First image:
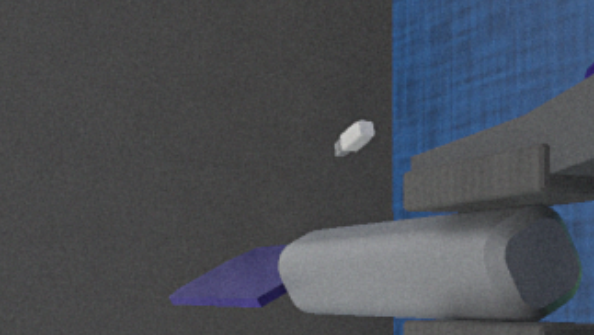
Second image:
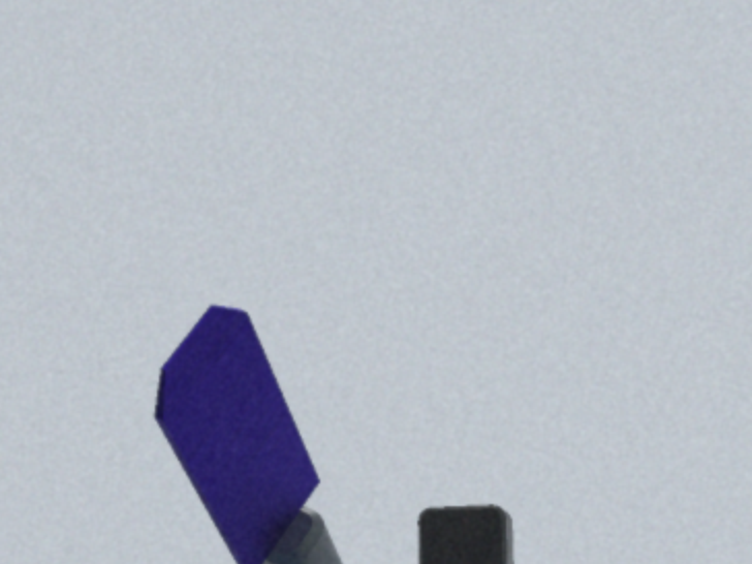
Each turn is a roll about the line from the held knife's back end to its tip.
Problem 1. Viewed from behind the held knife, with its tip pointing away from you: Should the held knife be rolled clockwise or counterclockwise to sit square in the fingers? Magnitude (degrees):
28 degrees clockwise
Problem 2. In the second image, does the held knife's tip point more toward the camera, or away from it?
Toward
